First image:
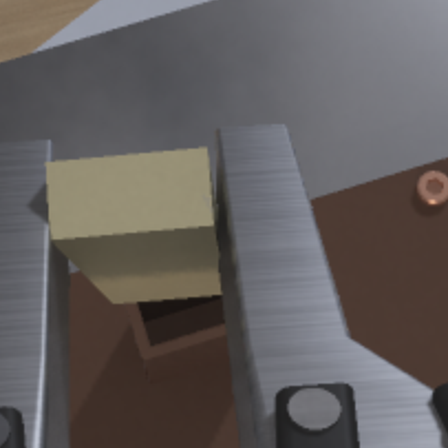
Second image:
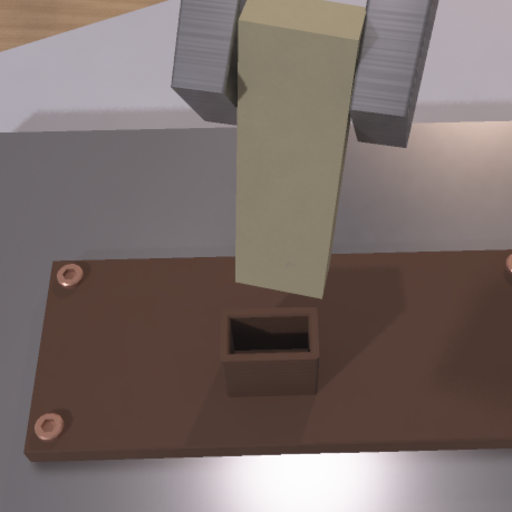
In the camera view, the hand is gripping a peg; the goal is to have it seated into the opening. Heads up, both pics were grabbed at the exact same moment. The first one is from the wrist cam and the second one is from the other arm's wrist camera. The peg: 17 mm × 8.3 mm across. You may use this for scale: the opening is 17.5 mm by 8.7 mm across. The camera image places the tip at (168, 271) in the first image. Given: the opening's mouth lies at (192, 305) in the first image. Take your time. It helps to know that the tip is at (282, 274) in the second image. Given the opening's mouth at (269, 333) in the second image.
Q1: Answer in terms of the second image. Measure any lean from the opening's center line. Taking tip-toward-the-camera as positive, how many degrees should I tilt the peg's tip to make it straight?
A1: -8 degrees

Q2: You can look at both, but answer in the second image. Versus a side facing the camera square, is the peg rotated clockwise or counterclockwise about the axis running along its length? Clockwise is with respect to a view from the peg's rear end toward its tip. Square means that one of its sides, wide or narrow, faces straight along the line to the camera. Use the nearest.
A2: Clockwise

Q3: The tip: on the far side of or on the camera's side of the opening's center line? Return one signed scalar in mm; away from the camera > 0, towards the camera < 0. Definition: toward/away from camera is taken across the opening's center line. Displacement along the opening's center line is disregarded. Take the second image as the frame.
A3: +0.4

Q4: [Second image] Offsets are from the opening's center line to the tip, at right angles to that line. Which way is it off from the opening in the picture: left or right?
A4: Right

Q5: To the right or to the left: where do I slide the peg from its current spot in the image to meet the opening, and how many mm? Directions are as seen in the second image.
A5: To the left, 3.4 mm

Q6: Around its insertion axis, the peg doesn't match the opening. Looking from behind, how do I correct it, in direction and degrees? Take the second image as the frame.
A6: Counter-clockwise by 13°

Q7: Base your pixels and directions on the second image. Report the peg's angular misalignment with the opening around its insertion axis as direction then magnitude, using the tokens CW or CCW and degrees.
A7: CW 13

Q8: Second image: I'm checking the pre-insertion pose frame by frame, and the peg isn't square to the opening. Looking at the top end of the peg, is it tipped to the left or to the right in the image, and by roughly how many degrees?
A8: To the right, about 4°

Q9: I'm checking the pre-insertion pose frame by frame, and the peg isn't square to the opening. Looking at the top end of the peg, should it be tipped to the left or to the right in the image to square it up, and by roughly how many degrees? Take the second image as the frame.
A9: To the left, about 4°

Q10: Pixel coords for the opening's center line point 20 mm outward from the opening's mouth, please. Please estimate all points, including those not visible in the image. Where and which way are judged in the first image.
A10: (189, 271)

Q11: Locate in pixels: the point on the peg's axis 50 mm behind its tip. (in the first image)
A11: (137, 209)

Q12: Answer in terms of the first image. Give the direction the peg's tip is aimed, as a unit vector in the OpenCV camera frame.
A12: [0.06, 0.20, 0.98]

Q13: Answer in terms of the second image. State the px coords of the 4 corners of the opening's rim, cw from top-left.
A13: (229, 317), (308, 314), (309, 350), (228, 352)

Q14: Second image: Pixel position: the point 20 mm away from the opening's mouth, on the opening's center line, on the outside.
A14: (266, 288)

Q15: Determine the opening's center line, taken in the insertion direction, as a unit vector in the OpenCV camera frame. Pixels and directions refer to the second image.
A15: [0.00, 0.54, 0.84]

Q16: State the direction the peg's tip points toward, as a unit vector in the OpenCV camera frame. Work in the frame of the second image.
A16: [-0.06, 0.66, 0.75]

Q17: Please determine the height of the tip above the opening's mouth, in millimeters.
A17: 24.7 mm

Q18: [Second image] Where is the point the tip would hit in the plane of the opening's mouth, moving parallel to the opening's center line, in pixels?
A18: (284, 331)

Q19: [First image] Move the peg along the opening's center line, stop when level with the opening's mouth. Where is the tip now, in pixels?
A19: (174, 314)

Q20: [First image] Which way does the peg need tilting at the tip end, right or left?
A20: Left
